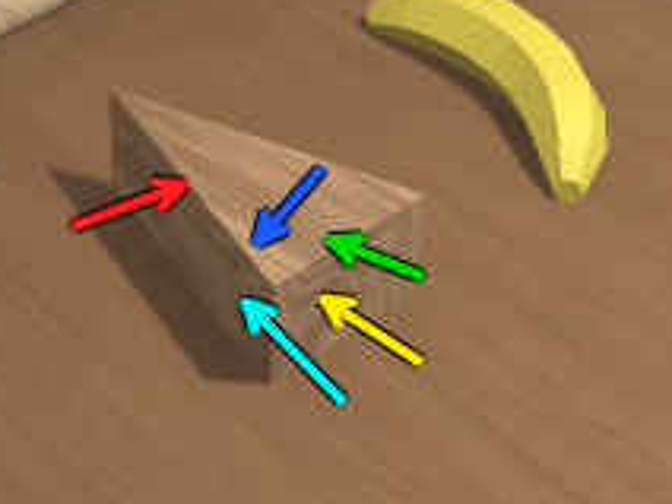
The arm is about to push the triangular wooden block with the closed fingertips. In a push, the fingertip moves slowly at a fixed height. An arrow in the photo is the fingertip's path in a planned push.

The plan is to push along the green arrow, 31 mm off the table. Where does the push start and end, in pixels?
From (419, 275) to (331, 240)

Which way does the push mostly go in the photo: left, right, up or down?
left

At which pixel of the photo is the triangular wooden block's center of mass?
(264, 234)

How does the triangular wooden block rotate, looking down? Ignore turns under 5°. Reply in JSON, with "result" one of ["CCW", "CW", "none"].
{"result": "none"}
